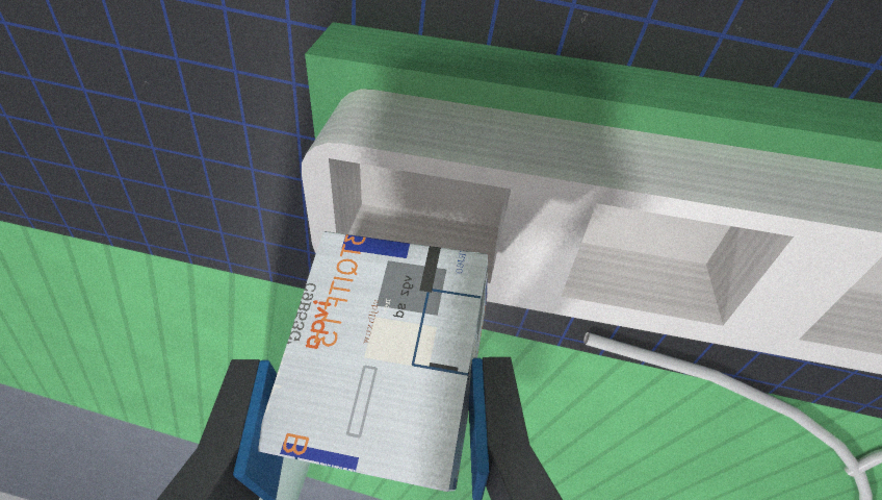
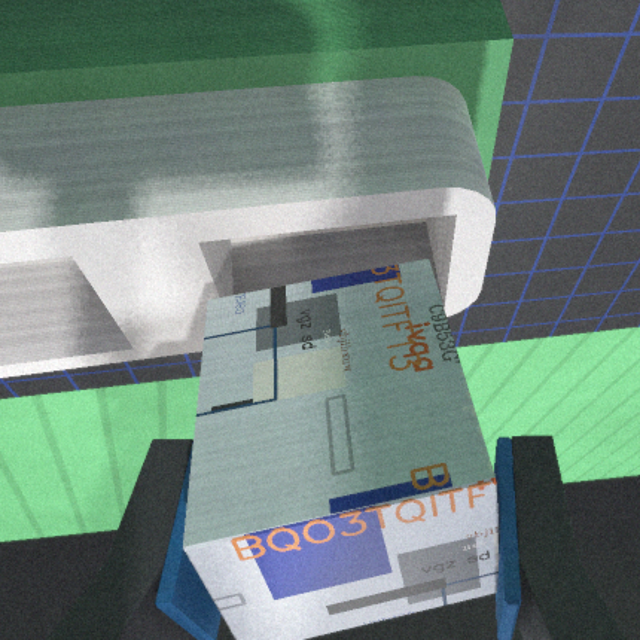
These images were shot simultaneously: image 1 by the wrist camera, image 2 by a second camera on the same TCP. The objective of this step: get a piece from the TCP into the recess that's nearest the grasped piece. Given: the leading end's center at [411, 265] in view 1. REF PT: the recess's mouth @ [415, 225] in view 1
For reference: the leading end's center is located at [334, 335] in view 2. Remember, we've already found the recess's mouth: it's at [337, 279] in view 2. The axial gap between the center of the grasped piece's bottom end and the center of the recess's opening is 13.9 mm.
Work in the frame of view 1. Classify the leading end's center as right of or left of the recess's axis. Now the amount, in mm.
Right, 2.2 mm
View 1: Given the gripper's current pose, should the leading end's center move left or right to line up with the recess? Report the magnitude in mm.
Left, 2.2 mm
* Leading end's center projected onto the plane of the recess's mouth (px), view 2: [327, 276]
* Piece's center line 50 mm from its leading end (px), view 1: [364, 466]
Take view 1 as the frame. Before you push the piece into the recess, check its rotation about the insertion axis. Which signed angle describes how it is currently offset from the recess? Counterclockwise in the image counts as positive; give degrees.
+4.9°
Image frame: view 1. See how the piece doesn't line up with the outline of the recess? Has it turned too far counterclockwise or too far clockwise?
counterclockwise
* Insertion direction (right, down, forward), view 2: [-0.19, -0.84, 0.51]
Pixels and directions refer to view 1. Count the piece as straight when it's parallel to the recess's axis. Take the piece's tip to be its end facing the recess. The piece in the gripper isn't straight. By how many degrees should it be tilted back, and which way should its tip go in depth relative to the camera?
20.3°, tip away from the camera
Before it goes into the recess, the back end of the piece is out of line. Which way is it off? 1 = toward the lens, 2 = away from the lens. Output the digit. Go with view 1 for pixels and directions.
2
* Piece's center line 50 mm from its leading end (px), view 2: [360, 565]
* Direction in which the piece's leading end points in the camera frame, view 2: [-0.20, -0.60, 0.77]
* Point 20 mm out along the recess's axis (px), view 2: [348, 365]
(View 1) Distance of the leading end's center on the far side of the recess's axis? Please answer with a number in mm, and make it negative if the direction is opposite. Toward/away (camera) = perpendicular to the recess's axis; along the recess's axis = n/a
1.3
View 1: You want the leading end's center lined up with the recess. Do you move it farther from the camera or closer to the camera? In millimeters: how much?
Closer, 1.3 mm
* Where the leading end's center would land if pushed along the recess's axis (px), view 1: [422, 231]
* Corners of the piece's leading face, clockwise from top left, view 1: [323, 230], [488, 253], [487, 296], [351, 275]
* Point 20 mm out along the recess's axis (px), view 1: [399, 277]
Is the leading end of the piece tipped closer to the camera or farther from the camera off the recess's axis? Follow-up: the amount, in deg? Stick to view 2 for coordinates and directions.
Farther, 20.7°
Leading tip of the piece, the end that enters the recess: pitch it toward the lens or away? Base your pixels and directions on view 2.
Toward the lens
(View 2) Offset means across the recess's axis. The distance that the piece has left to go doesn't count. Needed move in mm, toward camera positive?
-1.7 mm
